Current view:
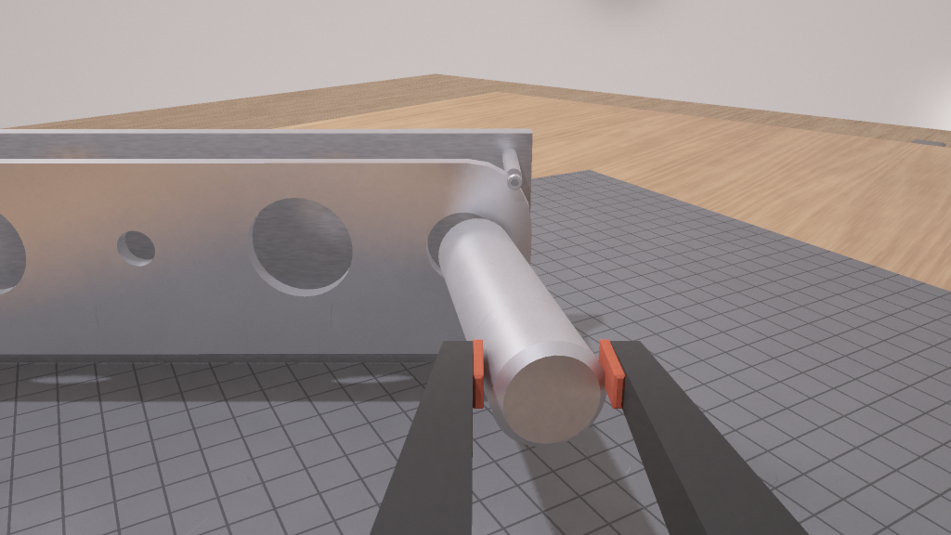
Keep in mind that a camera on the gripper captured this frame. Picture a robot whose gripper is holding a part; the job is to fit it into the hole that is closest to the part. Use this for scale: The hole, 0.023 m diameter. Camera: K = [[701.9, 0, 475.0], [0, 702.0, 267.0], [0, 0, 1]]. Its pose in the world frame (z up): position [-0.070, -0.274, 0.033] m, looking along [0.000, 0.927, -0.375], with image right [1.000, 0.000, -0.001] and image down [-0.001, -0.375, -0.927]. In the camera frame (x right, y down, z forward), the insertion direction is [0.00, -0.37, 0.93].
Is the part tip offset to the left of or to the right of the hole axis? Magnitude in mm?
right, 3 mm
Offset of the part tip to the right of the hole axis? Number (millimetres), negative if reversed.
3
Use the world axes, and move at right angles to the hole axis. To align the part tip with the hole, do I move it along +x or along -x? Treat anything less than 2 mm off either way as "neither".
-x
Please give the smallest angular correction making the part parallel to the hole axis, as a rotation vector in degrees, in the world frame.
[2, 0, -9]
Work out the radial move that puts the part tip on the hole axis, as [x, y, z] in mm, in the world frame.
[-3.3, 0.0, 0.8]
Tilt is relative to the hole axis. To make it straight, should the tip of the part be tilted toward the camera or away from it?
The tip should be tilted 3° toward the camera.
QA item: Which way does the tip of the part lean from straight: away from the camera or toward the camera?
The tip leans 3° away from the camera.
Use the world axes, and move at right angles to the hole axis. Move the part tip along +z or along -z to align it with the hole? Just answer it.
+z
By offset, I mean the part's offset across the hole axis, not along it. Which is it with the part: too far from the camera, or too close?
Too far from the camera, 1 mm.
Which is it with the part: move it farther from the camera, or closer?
Move it closer to the camera, 1 mm.
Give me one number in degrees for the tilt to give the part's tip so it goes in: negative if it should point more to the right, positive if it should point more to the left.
-9°
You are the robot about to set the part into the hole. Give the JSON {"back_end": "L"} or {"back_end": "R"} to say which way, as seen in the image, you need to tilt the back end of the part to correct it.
{"back_end": "L"}
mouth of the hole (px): (463, 248)
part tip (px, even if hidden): (474, 252)
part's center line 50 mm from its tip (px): (509, 318)
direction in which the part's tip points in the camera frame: [-0.16, -0.33, 0.93]
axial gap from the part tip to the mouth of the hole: 2 mm
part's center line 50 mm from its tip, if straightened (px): (474, 327)
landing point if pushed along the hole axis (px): (474, 250)
